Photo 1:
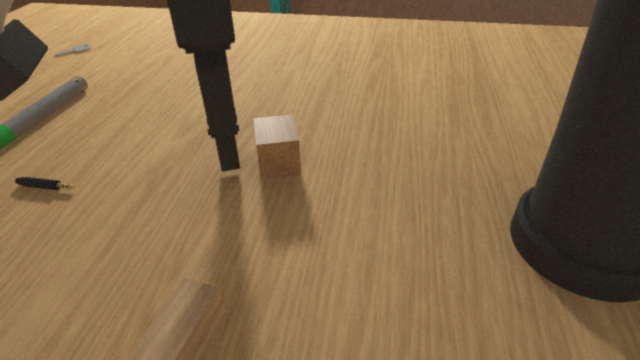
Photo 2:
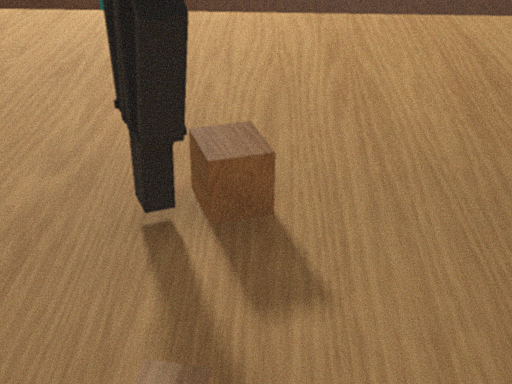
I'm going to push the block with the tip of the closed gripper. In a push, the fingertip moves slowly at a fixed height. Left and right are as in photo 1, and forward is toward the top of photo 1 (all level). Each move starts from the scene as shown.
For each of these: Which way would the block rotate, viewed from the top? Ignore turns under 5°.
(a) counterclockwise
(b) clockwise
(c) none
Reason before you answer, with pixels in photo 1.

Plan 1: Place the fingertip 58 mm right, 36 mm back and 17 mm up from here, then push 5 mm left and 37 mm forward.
Center of mass: (277, 146)
Path: (299, 172) to (294, 143)
Looking along the push, its line passes 14 mm right of the center of mass.
Pushing on the right turns it counterclockwise.
Answer: a

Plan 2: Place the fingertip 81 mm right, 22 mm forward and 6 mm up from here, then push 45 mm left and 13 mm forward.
Center of mass: (277, 146)
Path: (330, 140) to (277, 132)
Looking along the push, its line passes 23 mm right of the center of mass.
Pushing on the right turns it counterclockwise.
Answer: a

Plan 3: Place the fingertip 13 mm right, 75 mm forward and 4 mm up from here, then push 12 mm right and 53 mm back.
Center of mass: (277, 146)
Path: (256, 110) to (263, 142)
Looking along the push, its line passes 10 mm right of the center of mass.
Pushing on the right turns it counterclockwise.
Answer: a

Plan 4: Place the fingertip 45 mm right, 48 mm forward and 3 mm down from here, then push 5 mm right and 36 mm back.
Center of mass: (277, 146)
Path: (289, 132) to (293, 156)
Looking along the push, its line passes 12 mm left of the center of mass.
Pushing on the left turns it clockwise.
Answer: b

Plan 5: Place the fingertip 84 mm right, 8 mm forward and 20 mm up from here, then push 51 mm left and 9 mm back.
Center of mass: (277, 146)
Path: (334, 134) to (268, 142)
Looking along the push, its line passes 10 mm left of the center of mass.
Pushing on the left turns it clockwise.
Answer: b

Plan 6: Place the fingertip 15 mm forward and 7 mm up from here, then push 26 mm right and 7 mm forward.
Center of mass: (277, 146)
Path: (231, 145) to (263, 140)
Looking along the push, its line passes 15 mm left of the center of mass.
Pushing on the left turns it clockwise.
Answer: b
